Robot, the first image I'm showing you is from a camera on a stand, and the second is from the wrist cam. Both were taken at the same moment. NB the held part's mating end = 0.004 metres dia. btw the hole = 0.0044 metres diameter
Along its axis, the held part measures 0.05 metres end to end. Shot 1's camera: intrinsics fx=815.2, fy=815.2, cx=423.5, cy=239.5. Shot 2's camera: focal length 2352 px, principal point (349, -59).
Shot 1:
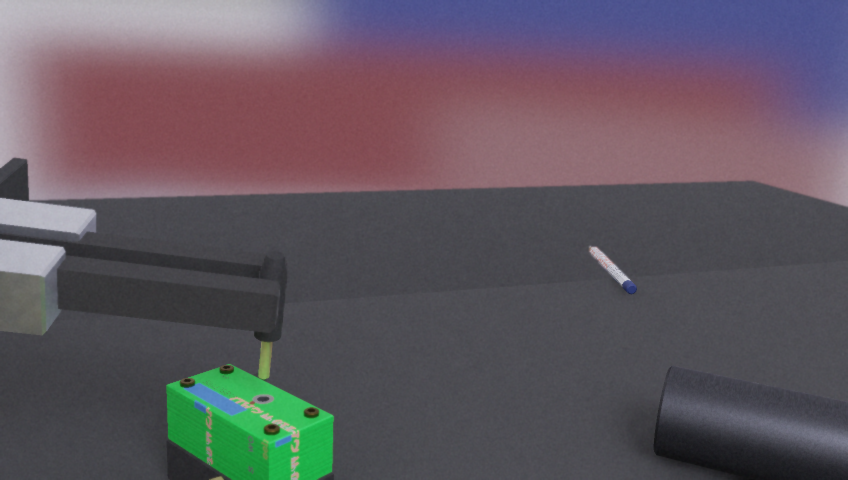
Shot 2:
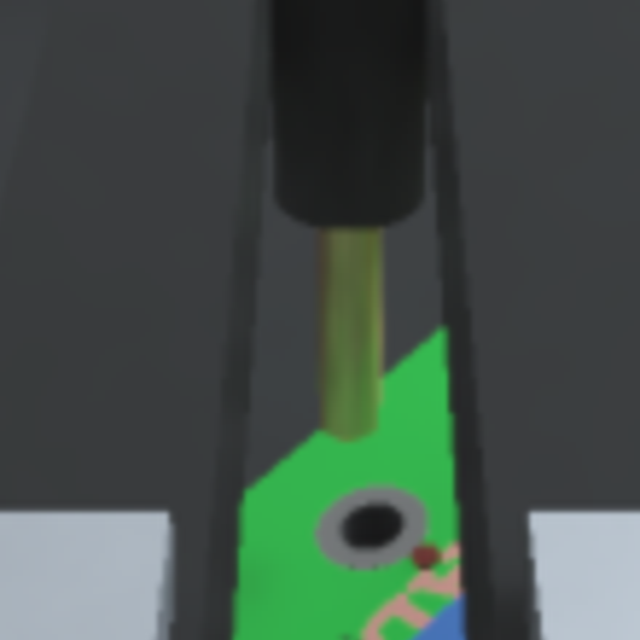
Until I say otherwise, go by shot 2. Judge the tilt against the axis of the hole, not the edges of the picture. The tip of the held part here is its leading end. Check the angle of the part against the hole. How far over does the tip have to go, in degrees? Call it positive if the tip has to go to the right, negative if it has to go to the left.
+10°
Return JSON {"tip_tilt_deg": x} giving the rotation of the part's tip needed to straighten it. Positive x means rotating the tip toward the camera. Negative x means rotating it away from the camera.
{"tip_tilt_deg": -4}
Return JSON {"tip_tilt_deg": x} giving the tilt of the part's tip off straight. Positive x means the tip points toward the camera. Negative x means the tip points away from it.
{"tip_tilt_deg": 4}
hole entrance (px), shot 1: (263, 399)
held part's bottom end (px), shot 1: (263, 377)
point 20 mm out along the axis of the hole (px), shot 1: (263, 348)
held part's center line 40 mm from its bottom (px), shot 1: (272, 280)
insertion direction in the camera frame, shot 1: [-0.05, 0.96, 0.26]
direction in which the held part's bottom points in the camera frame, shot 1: [-0.16, 0.90, 0.41]
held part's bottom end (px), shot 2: (349, 428)
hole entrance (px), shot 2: (372, 527)
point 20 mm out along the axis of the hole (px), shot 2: (321, 296)
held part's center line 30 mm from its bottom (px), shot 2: (349, 19)
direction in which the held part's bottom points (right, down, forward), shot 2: [0.00, 0.91, 0.41]
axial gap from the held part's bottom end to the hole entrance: 0.0087 m
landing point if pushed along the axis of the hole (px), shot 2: (370, 525)
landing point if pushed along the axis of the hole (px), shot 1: (263, 399)
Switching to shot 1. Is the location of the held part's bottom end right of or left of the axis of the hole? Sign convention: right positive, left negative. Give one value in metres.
+0.0002
